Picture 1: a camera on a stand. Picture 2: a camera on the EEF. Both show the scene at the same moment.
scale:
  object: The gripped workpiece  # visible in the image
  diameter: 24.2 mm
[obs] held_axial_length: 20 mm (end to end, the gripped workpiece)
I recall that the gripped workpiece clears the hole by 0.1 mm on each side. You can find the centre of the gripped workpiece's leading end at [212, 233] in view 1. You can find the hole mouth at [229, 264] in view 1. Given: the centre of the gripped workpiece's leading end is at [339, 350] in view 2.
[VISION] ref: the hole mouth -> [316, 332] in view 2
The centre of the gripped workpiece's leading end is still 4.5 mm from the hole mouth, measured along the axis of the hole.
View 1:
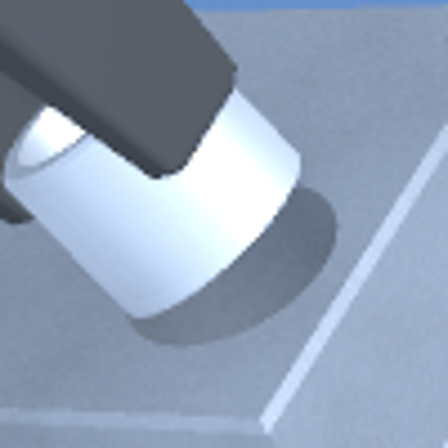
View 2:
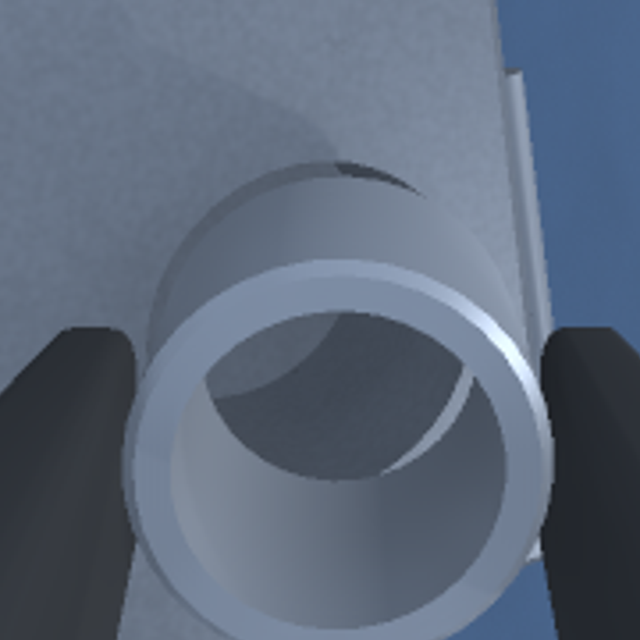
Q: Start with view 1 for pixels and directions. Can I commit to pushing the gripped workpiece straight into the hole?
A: Not yet. Swing the gripped workpiece's tail end 13° to the right and 17° toward the viewer, pivoting on its leading end. Then push it straight in.
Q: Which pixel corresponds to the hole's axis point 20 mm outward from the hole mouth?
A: [150, 125]
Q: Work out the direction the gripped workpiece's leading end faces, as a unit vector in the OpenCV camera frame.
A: [0.70, 0.66, 0.26]
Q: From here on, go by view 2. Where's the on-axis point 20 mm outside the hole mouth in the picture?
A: [433, 426]
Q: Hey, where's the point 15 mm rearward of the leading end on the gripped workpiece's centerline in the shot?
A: [339, 437]
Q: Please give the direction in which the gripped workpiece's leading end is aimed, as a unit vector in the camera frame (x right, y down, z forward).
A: [-0.05, -0.15, 0.99]
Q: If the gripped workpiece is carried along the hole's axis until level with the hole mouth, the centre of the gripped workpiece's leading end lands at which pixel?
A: [316, 331]
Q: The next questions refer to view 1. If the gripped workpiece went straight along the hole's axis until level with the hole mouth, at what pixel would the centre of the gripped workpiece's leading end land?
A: [230, 264]
